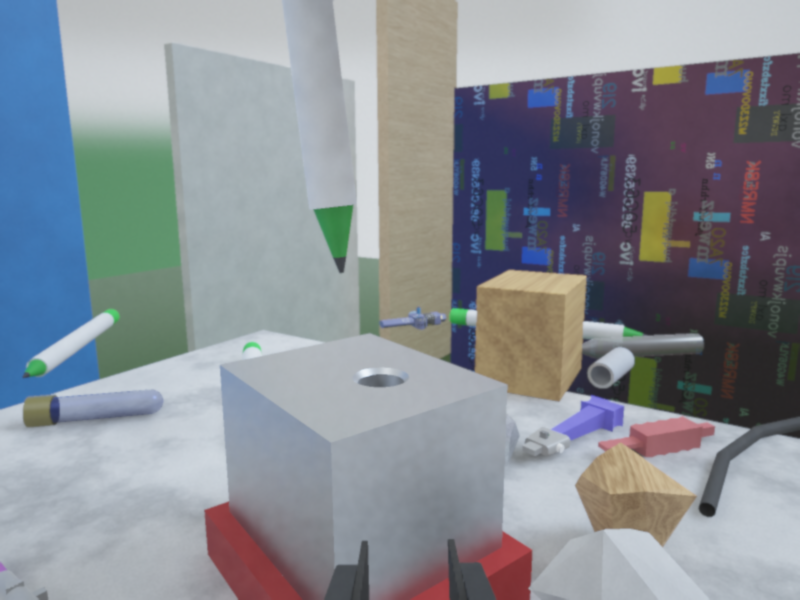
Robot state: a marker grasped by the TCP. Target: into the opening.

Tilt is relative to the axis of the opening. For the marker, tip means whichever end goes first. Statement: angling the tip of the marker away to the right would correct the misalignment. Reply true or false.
false
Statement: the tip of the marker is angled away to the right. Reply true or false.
true
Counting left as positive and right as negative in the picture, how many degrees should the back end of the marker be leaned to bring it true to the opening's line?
-6°
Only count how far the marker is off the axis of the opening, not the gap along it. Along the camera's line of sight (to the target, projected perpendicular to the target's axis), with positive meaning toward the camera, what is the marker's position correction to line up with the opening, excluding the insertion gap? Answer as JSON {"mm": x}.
{"mm": -4}
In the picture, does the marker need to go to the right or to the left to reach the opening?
It needs to go to the right.
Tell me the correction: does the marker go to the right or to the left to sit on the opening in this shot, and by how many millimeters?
To the right, 10 millimeters
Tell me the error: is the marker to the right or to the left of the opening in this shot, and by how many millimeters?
To the left, 10 millimeters
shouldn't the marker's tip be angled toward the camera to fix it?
no
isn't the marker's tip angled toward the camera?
yes
